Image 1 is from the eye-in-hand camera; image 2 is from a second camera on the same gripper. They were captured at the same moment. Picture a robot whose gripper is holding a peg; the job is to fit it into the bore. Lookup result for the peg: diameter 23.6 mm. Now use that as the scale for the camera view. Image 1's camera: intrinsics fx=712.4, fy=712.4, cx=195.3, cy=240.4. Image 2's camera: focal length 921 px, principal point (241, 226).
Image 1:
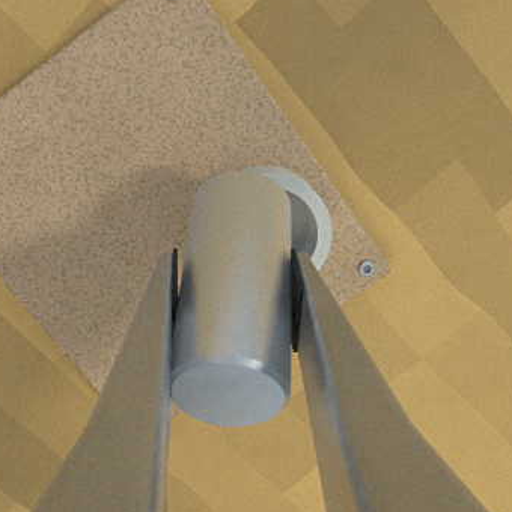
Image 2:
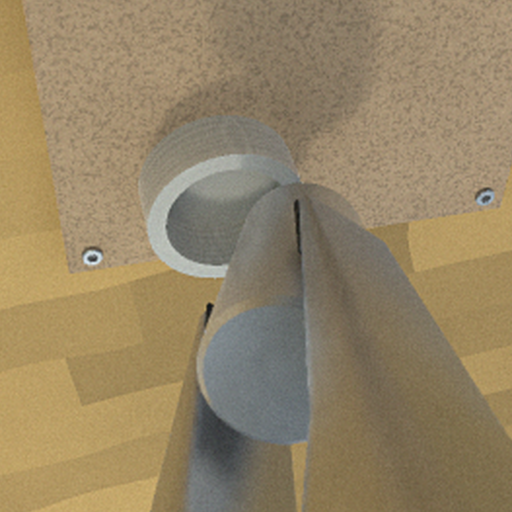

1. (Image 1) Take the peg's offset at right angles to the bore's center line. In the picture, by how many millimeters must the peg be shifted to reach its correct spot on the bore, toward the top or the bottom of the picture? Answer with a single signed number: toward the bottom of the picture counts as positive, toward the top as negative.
+10.0 mm
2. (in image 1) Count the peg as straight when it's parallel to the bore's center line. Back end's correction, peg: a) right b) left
a
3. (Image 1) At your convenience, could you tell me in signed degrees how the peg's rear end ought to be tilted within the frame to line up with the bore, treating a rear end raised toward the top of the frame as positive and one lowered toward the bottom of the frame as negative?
+29°
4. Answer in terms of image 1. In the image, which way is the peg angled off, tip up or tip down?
Tip up
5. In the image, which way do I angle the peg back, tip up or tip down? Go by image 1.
Tip down
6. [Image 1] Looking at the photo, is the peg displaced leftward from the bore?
Yes
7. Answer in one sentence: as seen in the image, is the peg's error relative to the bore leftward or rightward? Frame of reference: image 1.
Its error is leftward.
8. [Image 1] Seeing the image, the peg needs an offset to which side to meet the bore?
The right
